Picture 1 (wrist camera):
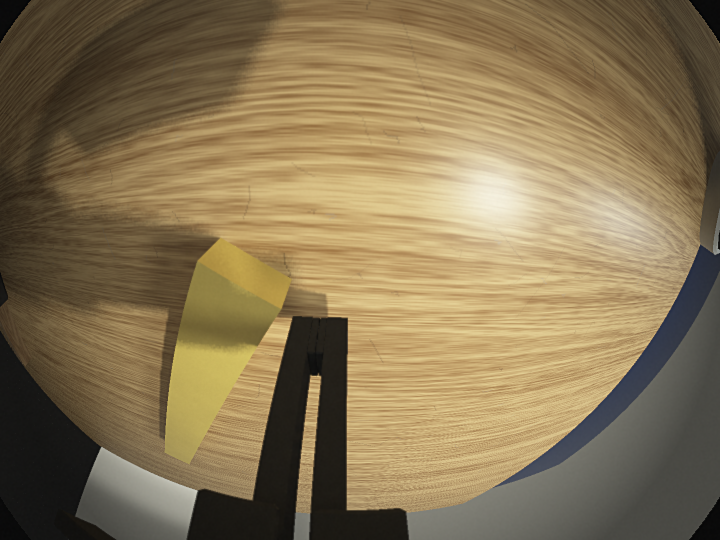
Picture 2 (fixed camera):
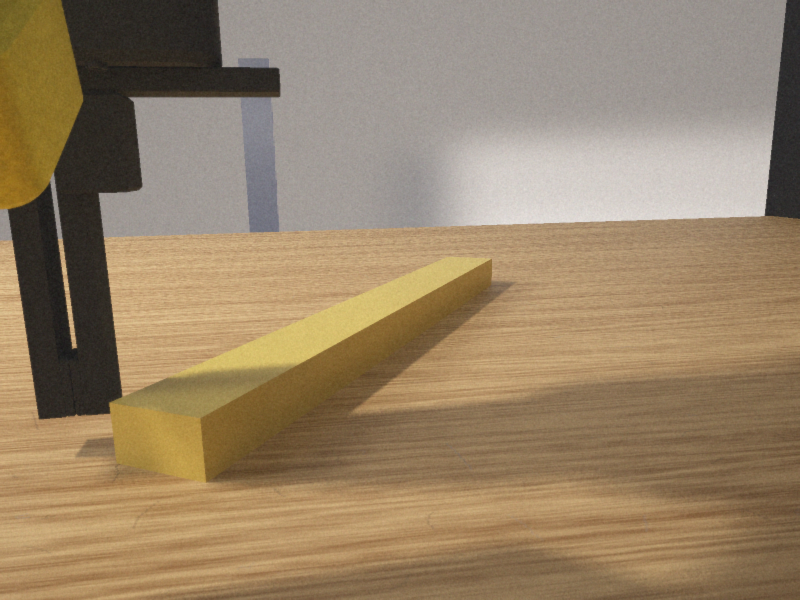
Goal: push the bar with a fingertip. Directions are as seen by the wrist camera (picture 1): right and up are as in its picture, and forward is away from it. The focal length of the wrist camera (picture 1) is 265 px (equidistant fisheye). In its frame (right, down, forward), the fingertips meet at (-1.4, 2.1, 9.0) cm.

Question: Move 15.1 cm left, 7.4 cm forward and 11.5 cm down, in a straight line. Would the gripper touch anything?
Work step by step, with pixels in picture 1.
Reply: Path of the gripper's tip: (321, 329) to (173, 424)
Height above the table: 1.1 cm to 0.2 cm
After 2.7 cm, a finger hits the bar at (253, 347).
Answer: Yes.

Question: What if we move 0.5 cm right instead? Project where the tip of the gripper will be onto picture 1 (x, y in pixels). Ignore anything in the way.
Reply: (334, 329)

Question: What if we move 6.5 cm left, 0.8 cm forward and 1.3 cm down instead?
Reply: (185, 343)
